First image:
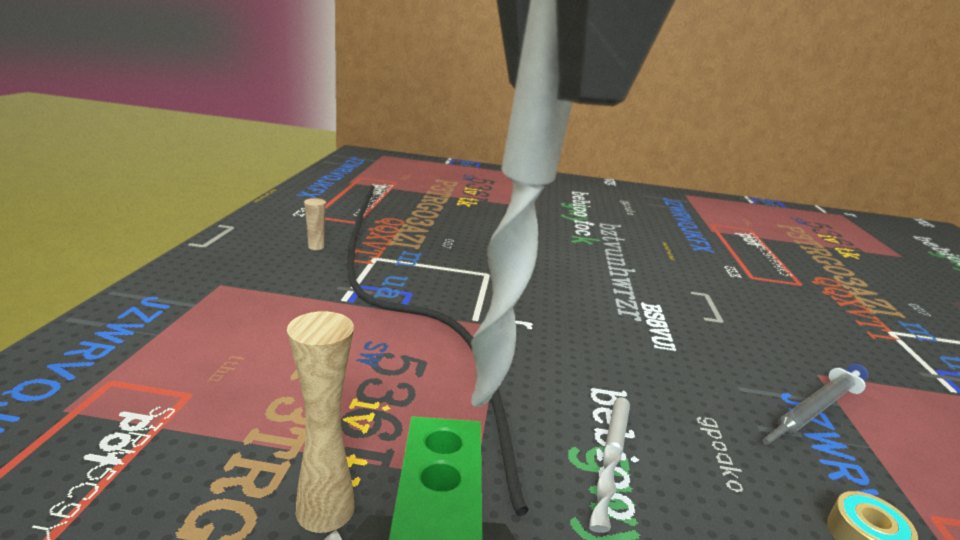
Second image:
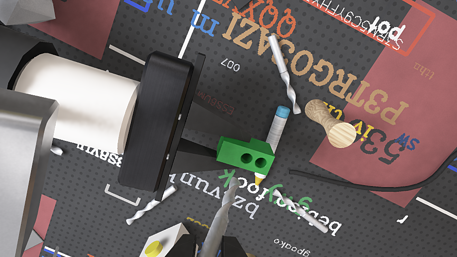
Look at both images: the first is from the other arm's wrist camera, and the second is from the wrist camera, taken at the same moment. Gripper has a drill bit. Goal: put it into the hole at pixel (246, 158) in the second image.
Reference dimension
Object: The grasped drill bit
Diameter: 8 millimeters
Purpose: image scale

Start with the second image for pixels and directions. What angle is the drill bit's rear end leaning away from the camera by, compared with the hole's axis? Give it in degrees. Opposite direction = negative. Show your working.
Leading end at (236, 181)
50 mm back along its center line: (218, 227)
If it were straight, that would be at (240, 230)
The difference has a component of 4.5 px closer to the camera
At about 1.56 px/mm, that's 4.5 / 1.56 = 2.9 mm
Its rear end leans asin(2.9 / 50) = 3° that way, so its leading end points farther from the camera
So: -3

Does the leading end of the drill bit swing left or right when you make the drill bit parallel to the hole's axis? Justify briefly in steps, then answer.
Leading end at (236, 181)
50 mm back along its center line: (218, 227)
If it were straight, that would be at (240, 230)
The difference has a component of 21.2 px left
At about 1.91 px/mm, that's 21.2 / 1.91 = 11.1 mm
Its rear end leans asin(11.1 / 50) = 13° that way, so its leading end points right
So: left

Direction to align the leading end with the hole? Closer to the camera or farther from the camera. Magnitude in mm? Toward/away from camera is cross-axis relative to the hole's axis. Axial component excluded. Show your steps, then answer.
The second image: leading end at (236, 181), hole at (246, 158)
The first image: leading end at (483, 393), hole at (441, 475)
Let g be the gap along the axis, d the offset away from the second image's camera, and s the offset to the right in the second image
s ≈ -9.8 mm
In the second image it looks 14.0 mm out along the axis: 0.44 g + 0.89 d + 0.05 s = 14.0
In the first image it looks 15.4 mm out along the axis: 0.75 g + 0.3 d + 0.59 s = 15.4
Solving: g = 27.1 mm, d = 2.9 mm
So: closer, 2.9 mm

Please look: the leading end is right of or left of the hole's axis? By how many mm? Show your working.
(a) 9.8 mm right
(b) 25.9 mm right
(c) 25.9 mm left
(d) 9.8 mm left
Leading end at (236, 181), hole at (246, 158)
Gap along the axis ≈ 26.9 mm
Pushed straight in, it lands at (234, 163)
Its miss has a component of 12.3 px left
Scale that way ≈ 1.26 px/mm
Offset = 12.3 / 1.26 = 9.8 mm
So: d

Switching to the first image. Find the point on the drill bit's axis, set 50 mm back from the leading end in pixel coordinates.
(533, 149)

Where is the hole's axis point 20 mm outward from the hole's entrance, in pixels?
(447, 398)

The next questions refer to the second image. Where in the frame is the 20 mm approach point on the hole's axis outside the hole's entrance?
(248, 171)

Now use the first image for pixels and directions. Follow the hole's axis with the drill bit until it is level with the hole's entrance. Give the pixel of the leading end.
(471, 502)

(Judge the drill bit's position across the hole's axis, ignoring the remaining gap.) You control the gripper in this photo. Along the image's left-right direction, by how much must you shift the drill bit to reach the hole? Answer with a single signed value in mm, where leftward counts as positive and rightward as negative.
+7.1 mm

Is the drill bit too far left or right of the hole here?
right
